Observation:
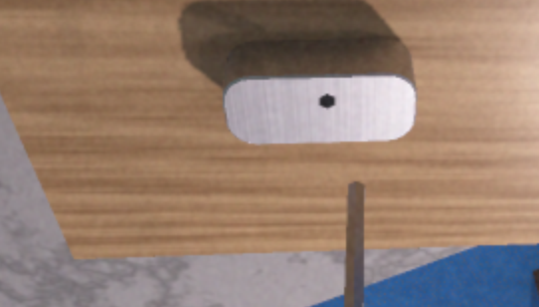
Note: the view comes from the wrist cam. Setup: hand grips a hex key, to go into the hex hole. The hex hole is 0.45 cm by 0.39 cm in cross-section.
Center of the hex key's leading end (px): (356, 187)
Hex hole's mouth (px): (327, 101)
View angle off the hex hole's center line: 38°
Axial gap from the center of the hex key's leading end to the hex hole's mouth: 31.6 mm
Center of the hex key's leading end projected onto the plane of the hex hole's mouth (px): (350, 94)
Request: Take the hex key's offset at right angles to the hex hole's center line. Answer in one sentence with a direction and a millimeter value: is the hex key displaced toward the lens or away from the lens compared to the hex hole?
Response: It is displaced 1.7 mm toward the lens.
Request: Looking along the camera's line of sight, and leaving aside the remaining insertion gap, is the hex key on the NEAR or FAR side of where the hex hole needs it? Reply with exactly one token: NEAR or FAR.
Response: NEAR
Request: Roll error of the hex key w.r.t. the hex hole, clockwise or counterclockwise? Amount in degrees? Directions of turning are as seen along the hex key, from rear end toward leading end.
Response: Unclear from this view: probably between 27° clockwise and 7° counterclockwise. A closer look or another angle would help.
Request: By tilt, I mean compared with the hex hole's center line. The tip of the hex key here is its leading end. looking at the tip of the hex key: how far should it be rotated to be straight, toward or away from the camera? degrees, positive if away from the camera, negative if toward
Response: -5°
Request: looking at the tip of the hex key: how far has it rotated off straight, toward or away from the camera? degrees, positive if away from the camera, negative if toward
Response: +5°
